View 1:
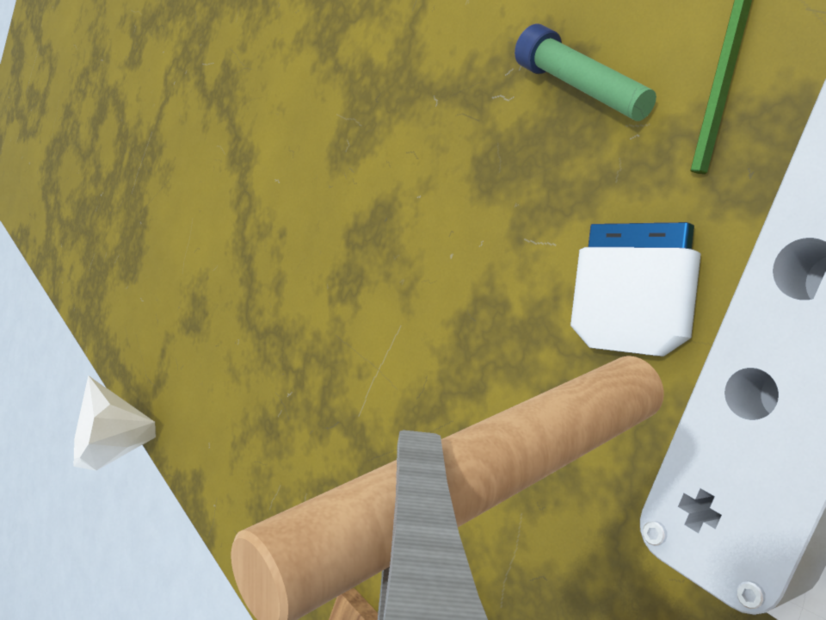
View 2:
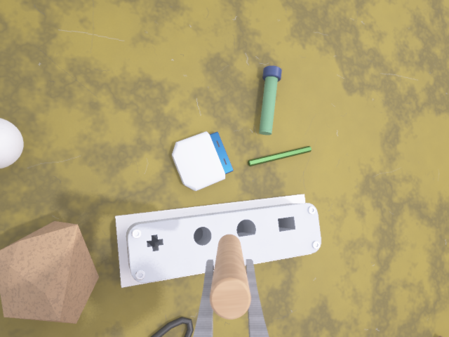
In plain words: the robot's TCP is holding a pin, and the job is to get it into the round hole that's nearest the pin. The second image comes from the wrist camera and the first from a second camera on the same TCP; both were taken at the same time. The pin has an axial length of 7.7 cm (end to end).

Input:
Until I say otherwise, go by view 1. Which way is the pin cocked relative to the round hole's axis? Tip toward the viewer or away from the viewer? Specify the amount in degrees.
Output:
toward, 4 degrees
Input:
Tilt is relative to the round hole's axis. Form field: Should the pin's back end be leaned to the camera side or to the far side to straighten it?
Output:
The back end should be leaned 4° to the camera side.
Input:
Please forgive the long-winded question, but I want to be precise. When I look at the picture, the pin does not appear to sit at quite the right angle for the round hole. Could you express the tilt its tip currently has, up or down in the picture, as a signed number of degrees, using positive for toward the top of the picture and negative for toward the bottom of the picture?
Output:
+18°
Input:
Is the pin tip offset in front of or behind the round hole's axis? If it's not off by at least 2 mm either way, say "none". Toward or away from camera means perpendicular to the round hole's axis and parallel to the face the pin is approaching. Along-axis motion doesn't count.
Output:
none
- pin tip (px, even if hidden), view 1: (635, 386)
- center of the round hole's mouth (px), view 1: (750, 393)
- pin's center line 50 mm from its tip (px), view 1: (432, 490)
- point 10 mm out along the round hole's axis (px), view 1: (733, 392)
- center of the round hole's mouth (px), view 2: (202, 236)
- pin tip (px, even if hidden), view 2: (229, 245)
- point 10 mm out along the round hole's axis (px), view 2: (206, 237)
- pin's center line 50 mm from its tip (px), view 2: (229, 272)
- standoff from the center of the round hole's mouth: 54 mm
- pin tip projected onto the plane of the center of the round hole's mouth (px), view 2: (202, 236)
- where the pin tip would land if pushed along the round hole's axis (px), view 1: (751, 394)
